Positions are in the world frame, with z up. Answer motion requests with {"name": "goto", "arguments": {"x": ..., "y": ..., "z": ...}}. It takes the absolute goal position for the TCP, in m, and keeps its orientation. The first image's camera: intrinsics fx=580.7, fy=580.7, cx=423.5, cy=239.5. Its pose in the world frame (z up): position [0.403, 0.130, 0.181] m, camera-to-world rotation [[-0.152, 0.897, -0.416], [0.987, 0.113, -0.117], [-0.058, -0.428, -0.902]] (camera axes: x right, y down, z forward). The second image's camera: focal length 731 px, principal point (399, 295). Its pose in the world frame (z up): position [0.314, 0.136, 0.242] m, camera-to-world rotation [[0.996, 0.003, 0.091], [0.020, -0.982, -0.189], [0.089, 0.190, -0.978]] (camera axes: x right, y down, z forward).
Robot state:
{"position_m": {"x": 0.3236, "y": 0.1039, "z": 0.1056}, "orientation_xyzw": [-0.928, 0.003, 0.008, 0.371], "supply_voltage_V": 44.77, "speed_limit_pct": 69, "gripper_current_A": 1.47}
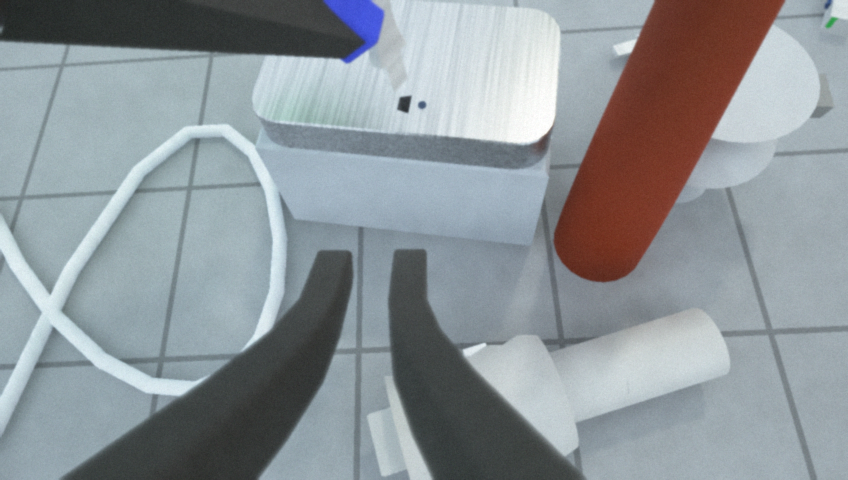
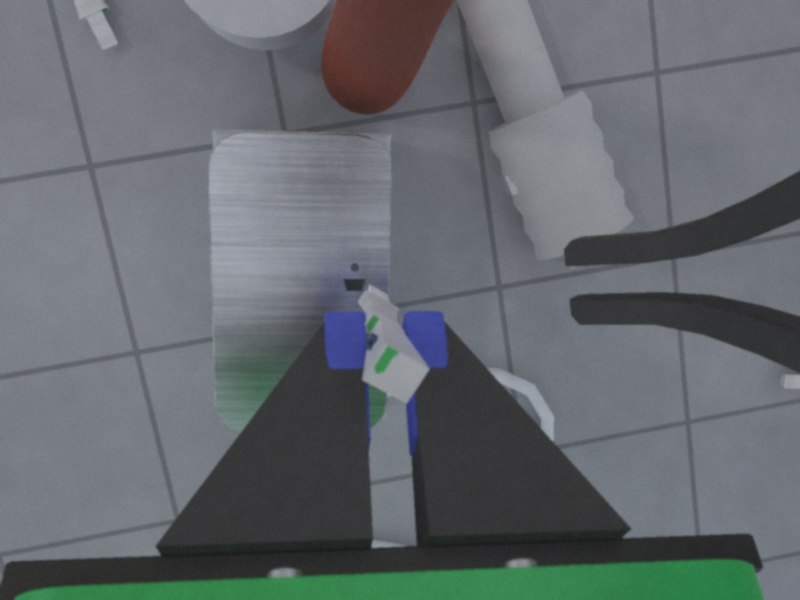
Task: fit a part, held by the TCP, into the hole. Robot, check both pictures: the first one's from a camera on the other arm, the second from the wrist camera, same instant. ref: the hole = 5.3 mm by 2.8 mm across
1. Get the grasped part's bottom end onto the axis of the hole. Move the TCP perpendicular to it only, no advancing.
{"name": "goto", "arguments": {"x": 0.3194, "y": 0.1036, "z": 0.1056}}
